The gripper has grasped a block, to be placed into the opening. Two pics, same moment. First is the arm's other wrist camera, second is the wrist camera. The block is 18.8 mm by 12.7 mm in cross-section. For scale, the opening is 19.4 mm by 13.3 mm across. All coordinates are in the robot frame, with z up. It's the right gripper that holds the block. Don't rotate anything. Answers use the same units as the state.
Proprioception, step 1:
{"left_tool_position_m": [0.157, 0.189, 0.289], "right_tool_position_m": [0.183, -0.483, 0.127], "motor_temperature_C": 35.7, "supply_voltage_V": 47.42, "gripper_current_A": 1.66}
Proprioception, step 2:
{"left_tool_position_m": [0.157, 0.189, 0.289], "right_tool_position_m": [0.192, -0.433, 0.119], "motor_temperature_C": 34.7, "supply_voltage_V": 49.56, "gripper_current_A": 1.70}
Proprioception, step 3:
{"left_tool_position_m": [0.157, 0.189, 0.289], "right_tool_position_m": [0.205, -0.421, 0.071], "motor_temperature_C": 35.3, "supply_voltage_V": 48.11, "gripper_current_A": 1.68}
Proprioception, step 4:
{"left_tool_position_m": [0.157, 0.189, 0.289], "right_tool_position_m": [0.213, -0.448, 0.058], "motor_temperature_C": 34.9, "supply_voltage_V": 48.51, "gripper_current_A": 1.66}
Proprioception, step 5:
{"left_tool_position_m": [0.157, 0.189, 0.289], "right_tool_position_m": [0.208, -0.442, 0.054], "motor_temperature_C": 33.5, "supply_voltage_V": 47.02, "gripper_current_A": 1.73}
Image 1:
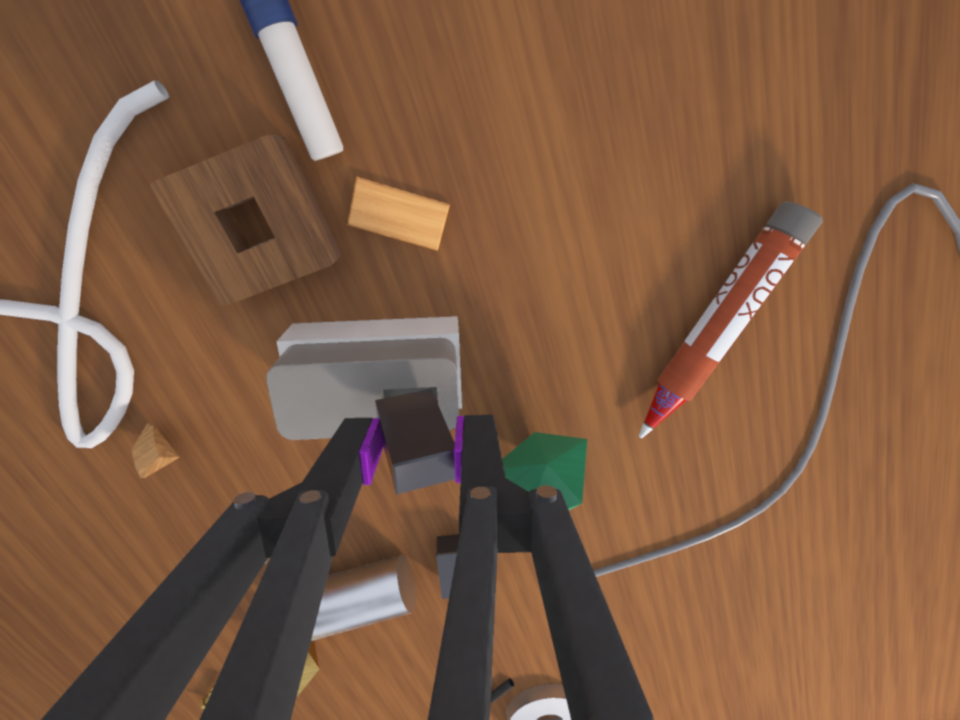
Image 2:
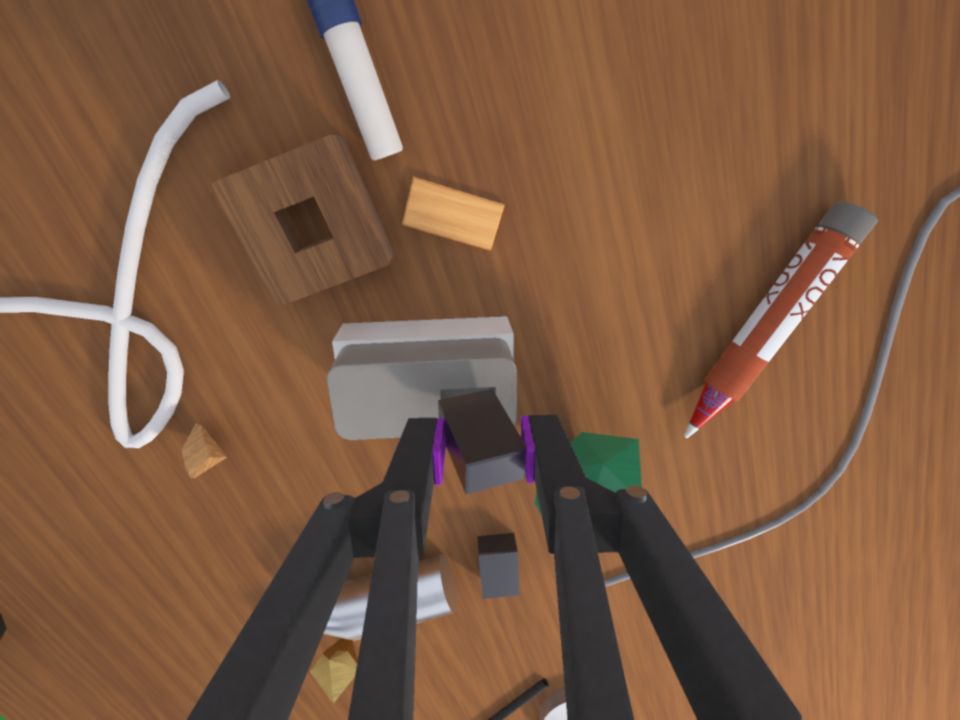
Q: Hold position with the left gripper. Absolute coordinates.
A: [0.157, 0.189, 0.289]

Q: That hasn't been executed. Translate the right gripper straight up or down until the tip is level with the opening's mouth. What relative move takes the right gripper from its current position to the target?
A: [0.000, 0.000, -0.005]
